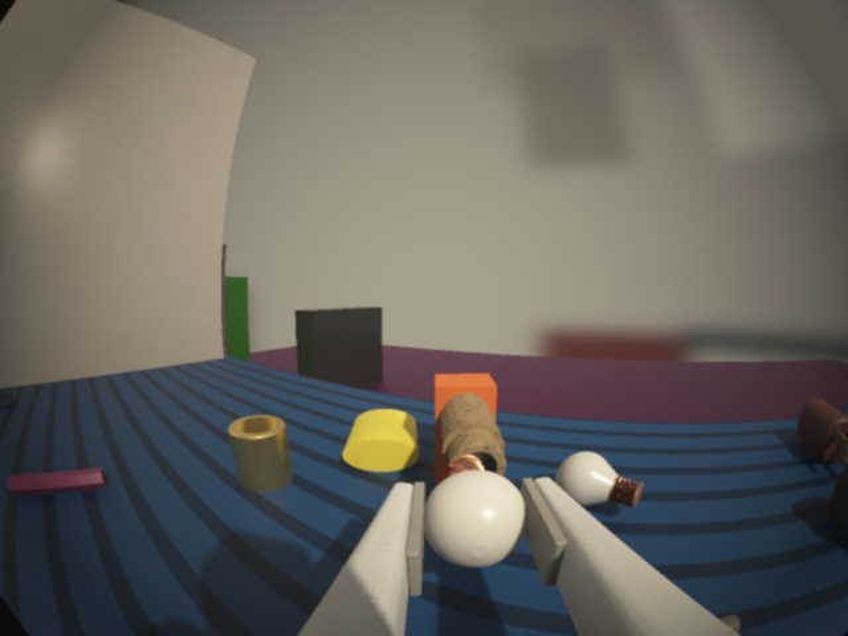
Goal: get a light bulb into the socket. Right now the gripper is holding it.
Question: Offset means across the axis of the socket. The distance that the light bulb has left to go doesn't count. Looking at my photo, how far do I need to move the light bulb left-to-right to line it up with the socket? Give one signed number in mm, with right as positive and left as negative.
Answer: +4.0 mm
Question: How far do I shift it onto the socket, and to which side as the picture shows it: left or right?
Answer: 4.0 mm to the right
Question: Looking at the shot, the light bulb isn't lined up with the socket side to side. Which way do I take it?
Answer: Right
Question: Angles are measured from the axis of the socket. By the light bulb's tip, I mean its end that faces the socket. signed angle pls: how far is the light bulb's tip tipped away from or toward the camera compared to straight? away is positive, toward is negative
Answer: +2.3°
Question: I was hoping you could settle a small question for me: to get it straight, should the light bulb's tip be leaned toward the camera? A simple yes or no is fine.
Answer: Yes
